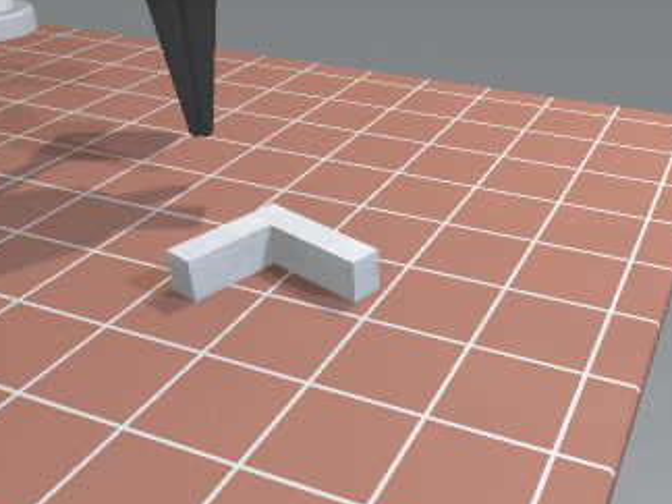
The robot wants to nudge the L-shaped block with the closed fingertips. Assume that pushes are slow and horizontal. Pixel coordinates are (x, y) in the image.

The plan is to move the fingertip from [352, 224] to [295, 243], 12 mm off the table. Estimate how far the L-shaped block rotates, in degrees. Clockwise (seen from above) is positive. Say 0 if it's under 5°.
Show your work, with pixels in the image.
In the image, it goes mostly left.
The center of mass is at [276, 253].
The push's line passes through the center of mass.
Pushing left, through the center of mass, slides it with almost no turn.
Answer: 0
